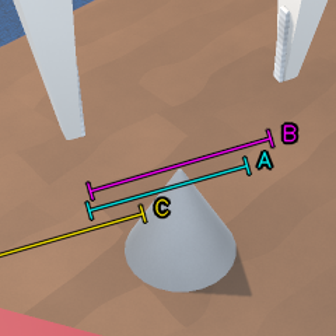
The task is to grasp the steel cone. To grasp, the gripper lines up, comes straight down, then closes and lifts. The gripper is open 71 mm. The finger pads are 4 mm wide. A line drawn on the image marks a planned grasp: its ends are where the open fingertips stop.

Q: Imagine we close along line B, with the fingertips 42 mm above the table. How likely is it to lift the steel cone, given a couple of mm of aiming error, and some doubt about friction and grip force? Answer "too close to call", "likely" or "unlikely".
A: unlikely
